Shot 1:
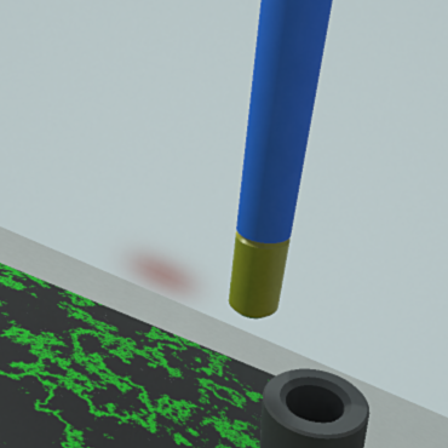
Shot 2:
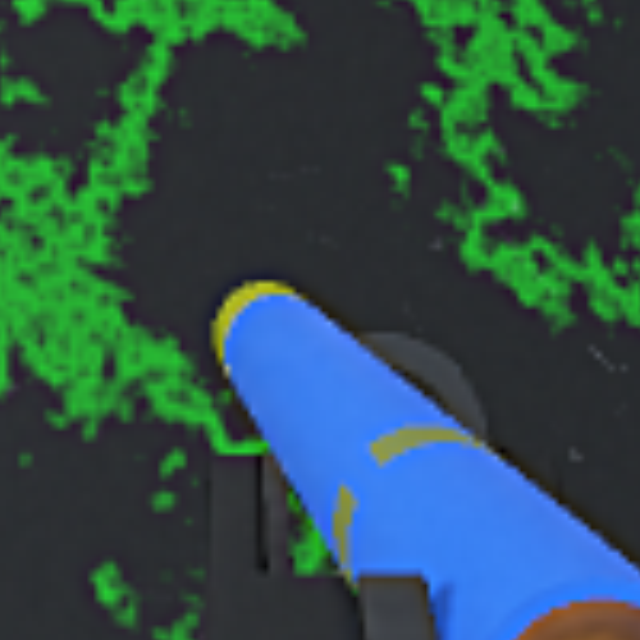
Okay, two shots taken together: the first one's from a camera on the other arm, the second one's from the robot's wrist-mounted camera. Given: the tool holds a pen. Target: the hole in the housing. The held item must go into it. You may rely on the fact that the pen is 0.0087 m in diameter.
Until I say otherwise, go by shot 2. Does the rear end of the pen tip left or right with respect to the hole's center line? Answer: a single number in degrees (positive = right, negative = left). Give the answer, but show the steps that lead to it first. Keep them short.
Leading end at [265, 335]
50 mm back along its center line: [327, 408]
If it were straight, that would be at [270, 280]
The difference has a component of 51.6 px right
At about 15.68 px/mm, that's 51.6 / 15.68 = 3.3 mm
Its rear end leans asin(3.3 / 50) = 4° that way, so its leading end points left
Answer: 4
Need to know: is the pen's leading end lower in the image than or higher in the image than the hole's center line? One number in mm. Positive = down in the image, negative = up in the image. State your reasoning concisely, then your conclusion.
Leading end at [265, 335], hole at [388, 438]
Gap along the axis ≈ 12.8 mm
Pushed straight in, it lands at [263, 345]
Its miss has a component of 93.1 px up in the image
Scale that way ≈ 12.13 px/mm
Offset = 93.1 / 12.13 = 7.7 mm
Answer: -7.7
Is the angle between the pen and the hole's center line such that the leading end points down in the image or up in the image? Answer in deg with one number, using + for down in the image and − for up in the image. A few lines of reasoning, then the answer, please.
Leading end at [265, 335]
50 mm back along its center line: [327, 408]
If it were straight, that would be at [270, 280]
The difference has a component of 127.0 px down in the image
At about 16.62 px/mm, that's 127.0 / 16.62 = 7.6 mm
Its rear end leans asin(7.6 / 50) = 9° that way, so its leading end points up in the image
Answer: -9
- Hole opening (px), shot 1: [315, 398]
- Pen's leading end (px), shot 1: [252, 306]
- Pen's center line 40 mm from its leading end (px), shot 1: [288, 56]
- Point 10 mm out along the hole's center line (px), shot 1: [320, 346]
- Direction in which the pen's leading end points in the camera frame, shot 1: [-0.08, 0.87, 0.49]
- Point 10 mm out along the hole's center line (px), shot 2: [394, 434]
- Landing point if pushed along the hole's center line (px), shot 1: [249, 369]
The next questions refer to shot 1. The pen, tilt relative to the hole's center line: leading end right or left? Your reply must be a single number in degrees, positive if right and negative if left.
-5
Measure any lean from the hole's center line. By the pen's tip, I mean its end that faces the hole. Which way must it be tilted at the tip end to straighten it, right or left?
right
